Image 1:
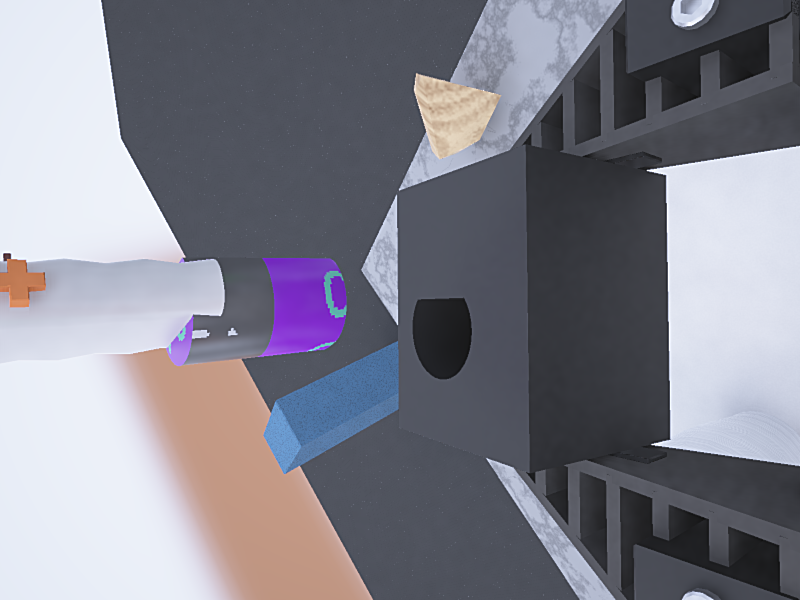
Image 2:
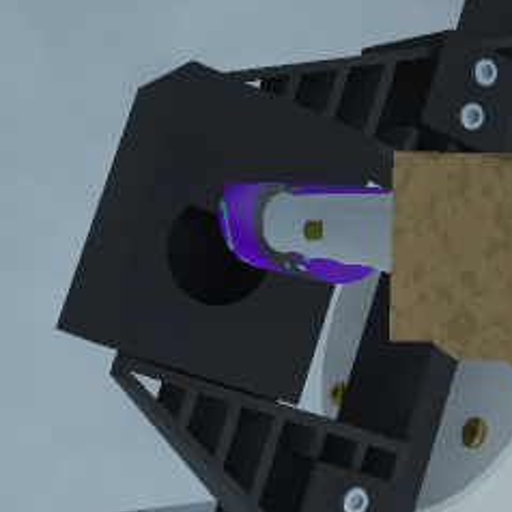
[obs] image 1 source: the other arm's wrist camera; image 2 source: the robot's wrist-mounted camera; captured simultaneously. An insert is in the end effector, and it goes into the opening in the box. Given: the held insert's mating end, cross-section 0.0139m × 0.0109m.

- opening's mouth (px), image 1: [439, 329]
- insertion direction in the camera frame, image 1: [0.85, 0.00, 0.53]

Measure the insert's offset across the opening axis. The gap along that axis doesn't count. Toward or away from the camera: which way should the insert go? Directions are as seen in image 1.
Toward the camera

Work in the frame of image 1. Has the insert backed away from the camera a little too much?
Yes
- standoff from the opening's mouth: 19.6 mm
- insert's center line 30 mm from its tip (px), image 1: [77, 312]
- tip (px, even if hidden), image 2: [266, 213]

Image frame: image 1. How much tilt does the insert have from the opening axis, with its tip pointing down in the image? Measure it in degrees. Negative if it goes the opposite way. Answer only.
-3

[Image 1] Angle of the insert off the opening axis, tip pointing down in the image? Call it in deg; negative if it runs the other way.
-3
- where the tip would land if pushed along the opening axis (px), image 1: [433, 300]

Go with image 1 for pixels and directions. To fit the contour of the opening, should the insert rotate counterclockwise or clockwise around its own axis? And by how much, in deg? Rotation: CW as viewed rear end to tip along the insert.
clockwise, 20°

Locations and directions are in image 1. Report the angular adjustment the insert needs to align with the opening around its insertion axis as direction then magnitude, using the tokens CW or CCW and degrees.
CW 20
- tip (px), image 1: [321, 300]
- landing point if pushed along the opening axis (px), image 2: [219, 216]
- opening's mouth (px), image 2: [219, 251]

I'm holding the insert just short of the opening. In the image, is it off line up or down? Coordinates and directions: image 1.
up

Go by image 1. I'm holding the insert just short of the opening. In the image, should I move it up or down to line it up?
down
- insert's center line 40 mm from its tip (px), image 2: [443, 235]
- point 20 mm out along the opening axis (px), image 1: [324, 333]
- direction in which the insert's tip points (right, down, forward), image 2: [-0.48, -0.08, 0.87]
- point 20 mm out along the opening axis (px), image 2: [268, 251]

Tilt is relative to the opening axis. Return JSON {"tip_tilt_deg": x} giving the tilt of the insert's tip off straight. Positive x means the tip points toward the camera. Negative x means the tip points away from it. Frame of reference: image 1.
{"tip_tilt_deg": -6}

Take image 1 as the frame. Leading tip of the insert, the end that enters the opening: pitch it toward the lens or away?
Toward the lens

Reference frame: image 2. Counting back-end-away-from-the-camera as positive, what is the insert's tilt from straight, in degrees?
5 degrees

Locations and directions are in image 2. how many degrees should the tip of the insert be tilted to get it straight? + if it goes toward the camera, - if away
-5°
